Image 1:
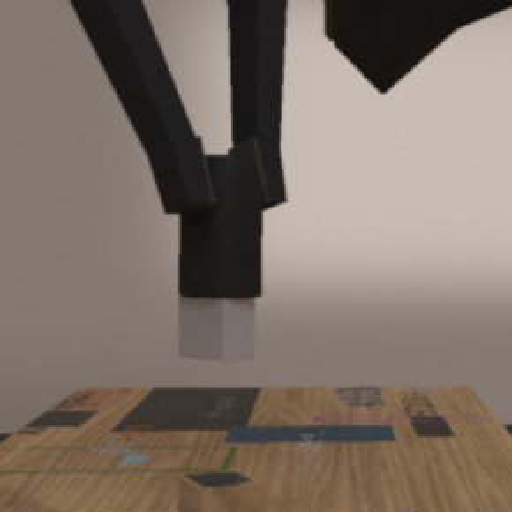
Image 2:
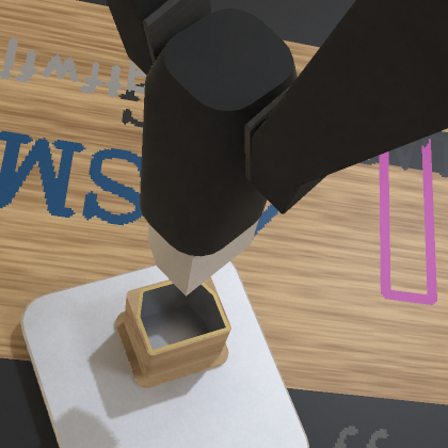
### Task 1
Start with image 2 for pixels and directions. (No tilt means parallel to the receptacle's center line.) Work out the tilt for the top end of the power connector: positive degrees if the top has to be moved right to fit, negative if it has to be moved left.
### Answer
+1.6°
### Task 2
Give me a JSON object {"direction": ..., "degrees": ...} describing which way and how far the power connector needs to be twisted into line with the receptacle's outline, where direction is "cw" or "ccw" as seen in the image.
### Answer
{"direction": "cw", "degrees": 22.5}
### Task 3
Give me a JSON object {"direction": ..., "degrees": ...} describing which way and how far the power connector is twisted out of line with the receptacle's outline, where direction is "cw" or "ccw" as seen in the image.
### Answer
{"direction": "ccw", "degrees": 22.5}
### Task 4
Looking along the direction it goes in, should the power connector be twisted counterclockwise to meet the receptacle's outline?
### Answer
No.
